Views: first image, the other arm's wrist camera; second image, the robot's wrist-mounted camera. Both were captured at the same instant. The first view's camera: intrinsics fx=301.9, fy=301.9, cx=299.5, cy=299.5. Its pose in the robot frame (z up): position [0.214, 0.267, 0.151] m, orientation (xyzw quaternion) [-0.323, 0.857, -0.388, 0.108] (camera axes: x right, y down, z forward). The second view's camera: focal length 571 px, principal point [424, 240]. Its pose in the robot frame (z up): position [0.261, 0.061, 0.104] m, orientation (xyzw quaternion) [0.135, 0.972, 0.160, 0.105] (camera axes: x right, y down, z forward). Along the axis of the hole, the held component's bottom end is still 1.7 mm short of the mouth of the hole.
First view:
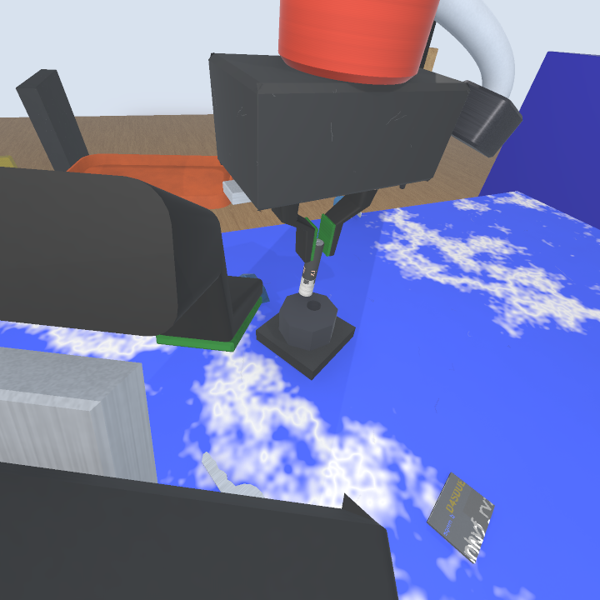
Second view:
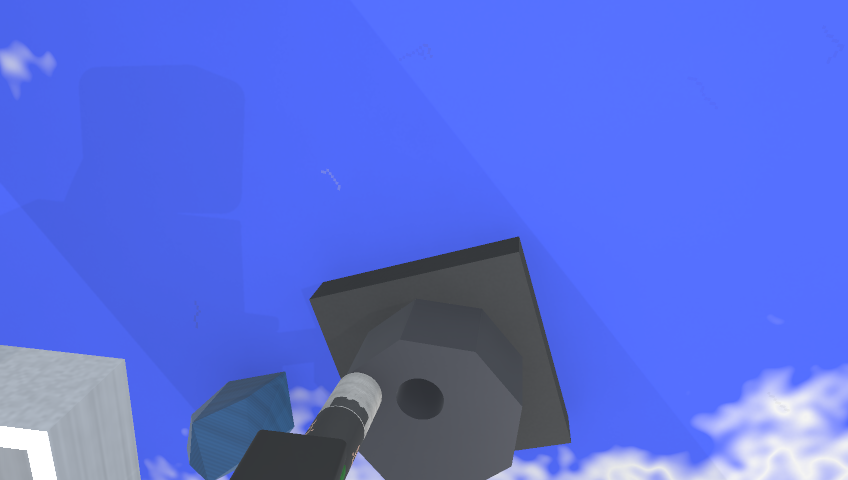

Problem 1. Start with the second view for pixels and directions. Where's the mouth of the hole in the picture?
[419, 399]

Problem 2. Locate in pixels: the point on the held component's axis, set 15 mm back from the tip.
[339, 429]

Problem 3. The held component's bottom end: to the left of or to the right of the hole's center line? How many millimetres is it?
left, 13 mm

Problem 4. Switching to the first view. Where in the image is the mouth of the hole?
[313, 305]

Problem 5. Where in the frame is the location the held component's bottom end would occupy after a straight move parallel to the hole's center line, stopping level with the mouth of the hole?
[305, 294]

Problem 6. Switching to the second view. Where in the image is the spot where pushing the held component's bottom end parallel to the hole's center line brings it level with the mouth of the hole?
[361, 388]

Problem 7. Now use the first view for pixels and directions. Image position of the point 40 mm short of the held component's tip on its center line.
[315, 246]

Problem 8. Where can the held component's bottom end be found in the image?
[305, 292]

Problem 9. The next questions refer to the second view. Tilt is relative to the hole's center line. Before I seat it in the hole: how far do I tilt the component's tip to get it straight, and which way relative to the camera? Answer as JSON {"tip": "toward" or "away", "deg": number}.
{"tip": "toward", "deg": 7}

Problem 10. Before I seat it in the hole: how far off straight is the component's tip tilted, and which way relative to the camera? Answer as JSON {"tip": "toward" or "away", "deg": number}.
{"tip": "away", "deg": 7}

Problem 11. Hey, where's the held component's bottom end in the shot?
[359, 393]

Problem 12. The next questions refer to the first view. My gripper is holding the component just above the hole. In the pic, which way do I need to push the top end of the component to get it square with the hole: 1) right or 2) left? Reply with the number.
2

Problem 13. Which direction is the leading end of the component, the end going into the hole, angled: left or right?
left

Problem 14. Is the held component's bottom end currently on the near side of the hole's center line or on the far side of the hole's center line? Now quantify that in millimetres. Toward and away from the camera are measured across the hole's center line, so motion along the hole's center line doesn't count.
far side, 11 mm

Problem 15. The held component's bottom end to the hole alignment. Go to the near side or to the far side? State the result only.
near side

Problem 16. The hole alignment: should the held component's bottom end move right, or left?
right
